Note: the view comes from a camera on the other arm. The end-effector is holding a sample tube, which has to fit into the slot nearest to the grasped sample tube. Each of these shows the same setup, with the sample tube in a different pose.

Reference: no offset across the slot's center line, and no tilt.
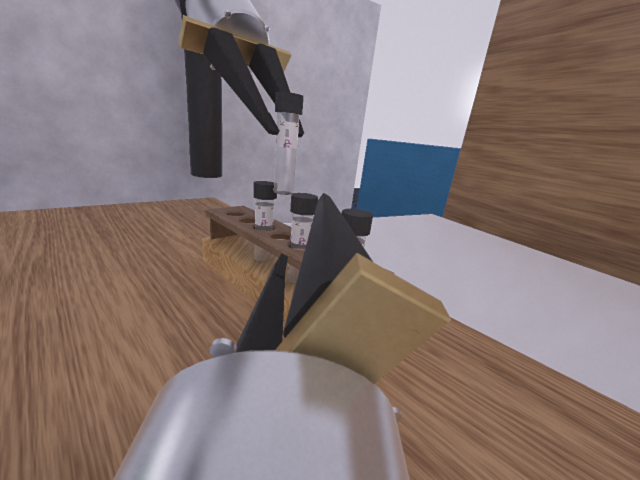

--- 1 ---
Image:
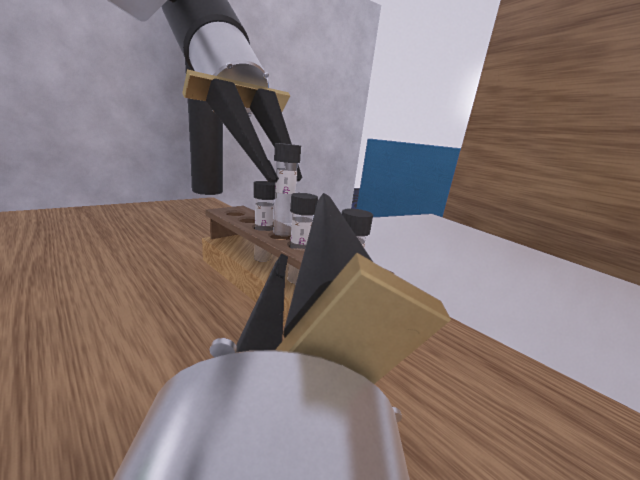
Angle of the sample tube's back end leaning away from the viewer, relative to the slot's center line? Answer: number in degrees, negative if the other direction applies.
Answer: 1
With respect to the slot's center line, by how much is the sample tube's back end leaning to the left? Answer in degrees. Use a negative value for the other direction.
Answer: 0
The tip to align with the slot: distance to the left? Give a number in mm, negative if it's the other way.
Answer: 2
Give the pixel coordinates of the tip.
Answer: [283, 233]
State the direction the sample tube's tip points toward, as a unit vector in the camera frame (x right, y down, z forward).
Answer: [-0.10, 0.94, 0.33]
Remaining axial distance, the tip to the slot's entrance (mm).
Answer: 2 mm

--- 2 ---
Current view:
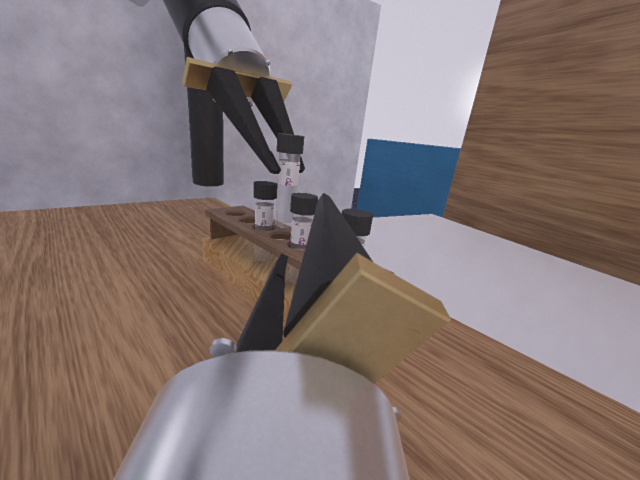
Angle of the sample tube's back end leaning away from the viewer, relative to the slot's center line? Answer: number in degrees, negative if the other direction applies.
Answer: -2
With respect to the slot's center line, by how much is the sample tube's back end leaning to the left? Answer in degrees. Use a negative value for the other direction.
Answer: 0
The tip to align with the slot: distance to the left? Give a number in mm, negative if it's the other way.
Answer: 3
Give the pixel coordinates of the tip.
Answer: [285, 225]
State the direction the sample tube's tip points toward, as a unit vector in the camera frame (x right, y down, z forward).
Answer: [-0.11, 0.92, 0.37]
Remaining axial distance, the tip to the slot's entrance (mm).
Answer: 10 mm

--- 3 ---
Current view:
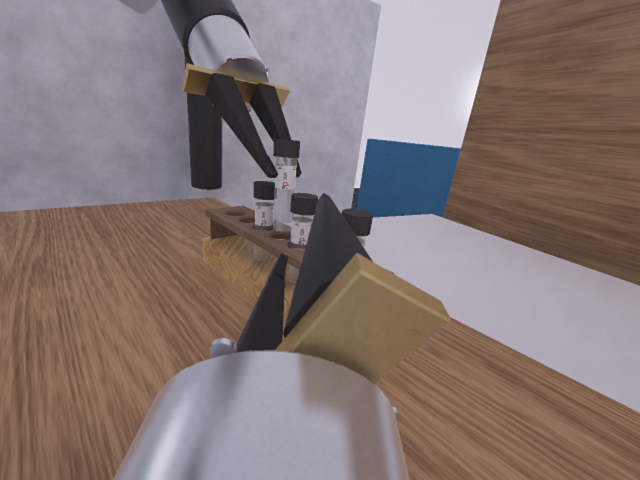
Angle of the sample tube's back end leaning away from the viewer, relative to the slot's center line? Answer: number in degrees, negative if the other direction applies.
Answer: 3
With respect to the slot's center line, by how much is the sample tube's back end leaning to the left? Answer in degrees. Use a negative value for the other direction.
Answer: 1
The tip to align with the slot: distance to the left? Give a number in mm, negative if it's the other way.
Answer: 1
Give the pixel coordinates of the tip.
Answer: [283, 230]
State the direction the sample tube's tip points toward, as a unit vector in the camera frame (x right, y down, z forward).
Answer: [-0.08, 0.95, 0.31]
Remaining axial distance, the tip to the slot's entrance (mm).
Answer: 6 mm

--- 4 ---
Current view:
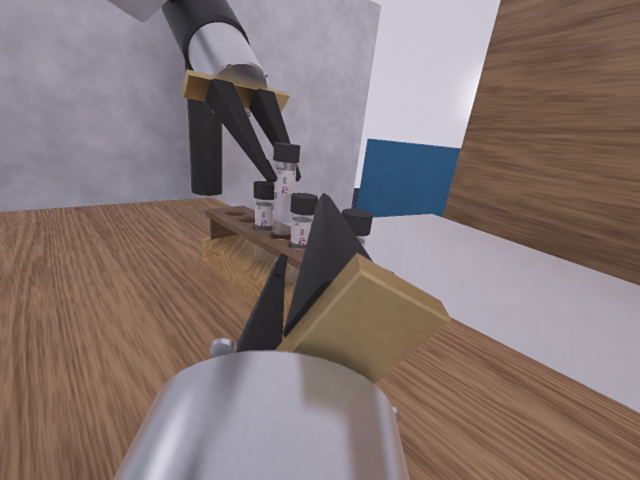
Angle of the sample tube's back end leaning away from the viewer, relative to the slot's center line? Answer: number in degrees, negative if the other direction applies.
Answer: 0
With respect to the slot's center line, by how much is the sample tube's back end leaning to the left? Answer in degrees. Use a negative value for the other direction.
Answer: 0
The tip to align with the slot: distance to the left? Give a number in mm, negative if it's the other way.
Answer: 1
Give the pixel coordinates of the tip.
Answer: [281, 232]
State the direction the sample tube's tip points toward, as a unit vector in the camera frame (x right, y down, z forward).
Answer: [-0.11, 0.93, 0.35]
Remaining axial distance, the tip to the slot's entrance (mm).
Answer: 3 mm

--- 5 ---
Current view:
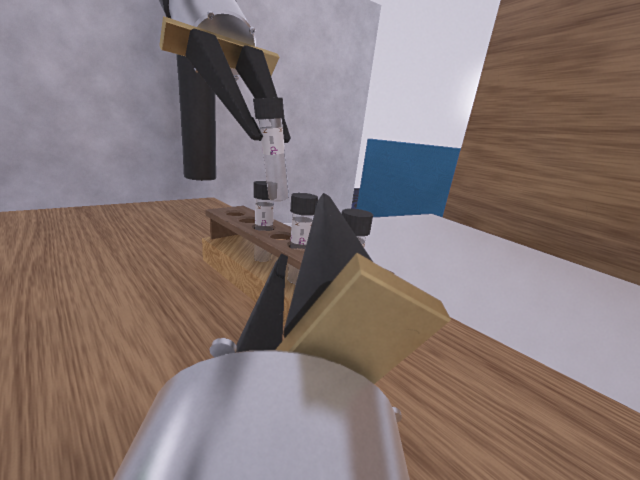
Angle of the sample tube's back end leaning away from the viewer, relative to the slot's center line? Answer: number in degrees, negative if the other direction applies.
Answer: -6
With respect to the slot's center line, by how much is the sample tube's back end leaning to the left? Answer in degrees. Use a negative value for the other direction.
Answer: 9
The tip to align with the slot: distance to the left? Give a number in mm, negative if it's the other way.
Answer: -3
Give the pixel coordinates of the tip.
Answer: [279, 198]
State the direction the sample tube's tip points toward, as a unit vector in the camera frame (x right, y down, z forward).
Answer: [0.04, 0.89, 0.46]
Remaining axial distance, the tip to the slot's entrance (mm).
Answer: 33 mm

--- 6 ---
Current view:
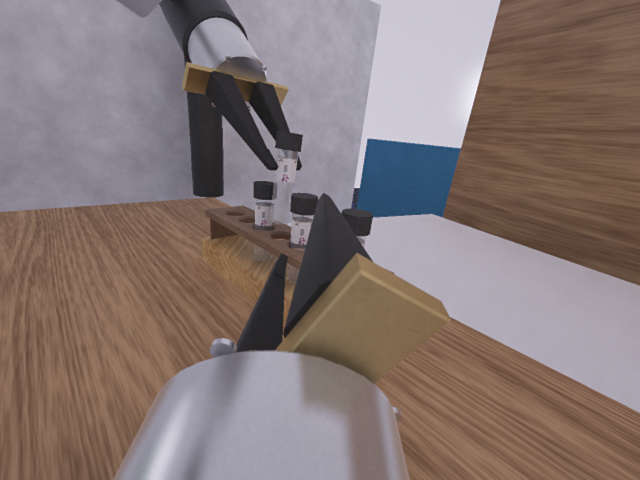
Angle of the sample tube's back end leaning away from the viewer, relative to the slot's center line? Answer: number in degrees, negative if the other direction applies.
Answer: 1
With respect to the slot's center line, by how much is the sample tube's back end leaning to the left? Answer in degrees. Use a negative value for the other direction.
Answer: -3
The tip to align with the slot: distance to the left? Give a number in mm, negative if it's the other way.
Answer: -2
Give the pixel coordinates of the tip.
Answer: [279, 222]
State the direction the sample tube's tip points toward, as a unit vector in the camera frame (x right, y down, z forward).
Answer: [-0.16, 0.94, 0.32]
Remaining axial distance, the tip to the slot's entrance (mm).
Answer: 11 mm

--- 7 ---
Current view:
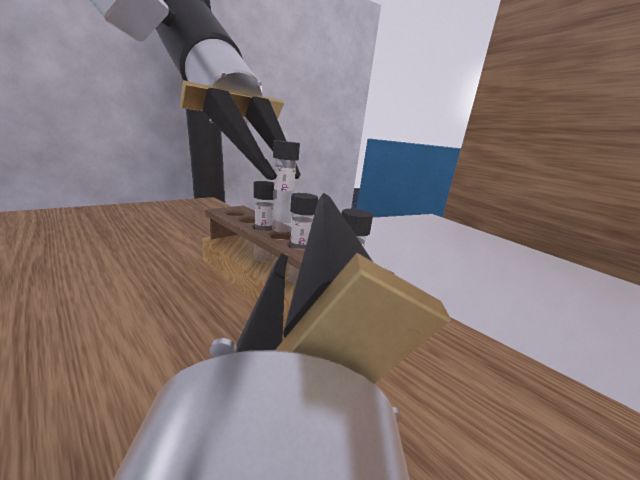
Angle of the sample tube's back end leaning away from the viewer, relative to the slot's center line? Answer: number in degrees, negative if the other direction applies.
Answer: 0
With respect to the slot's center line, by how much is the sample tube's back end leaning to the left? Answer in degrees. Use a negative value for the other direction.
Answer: 0
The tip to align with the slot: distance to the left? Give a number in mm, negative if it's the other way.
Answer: 0
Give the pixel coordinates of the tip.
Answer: [281, 230]
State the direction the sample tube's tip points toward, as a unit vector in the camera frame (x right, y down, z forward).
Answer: [-0.11, 0.93, 0.35]
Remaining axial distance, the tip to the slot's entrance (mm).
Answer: 4 mm
